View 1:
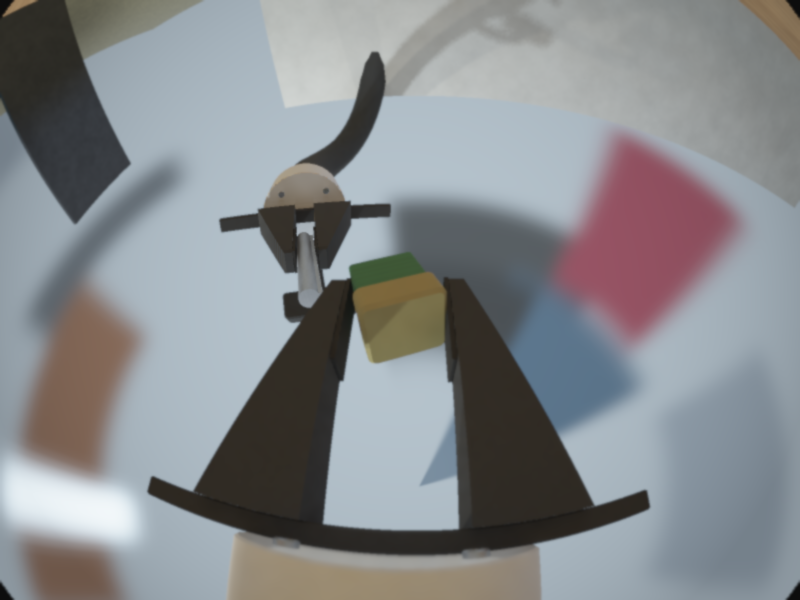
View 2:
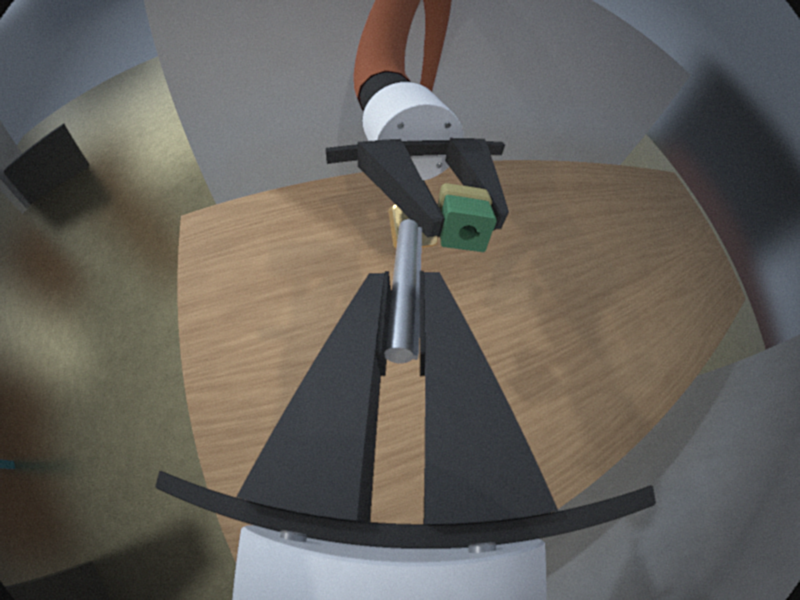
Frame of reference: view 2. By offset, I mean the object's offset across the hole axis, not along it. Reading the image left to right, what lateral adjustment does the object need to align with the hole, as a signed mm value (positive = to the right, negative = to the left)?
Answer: +28 mm
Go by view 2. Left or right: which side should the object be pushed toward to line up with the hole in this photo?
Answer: right
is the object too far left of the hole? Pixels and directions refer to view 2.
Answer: yes
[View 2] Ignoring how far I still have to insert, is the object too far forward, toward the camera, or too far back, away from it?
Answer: It's too far forward.
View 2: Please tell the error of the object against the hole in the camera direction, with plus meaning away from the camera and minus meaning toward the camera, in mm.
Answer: -12 mm
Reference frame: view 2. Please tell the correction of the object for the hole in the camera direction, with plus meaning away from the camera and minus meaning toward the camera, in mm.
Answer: +12 mm
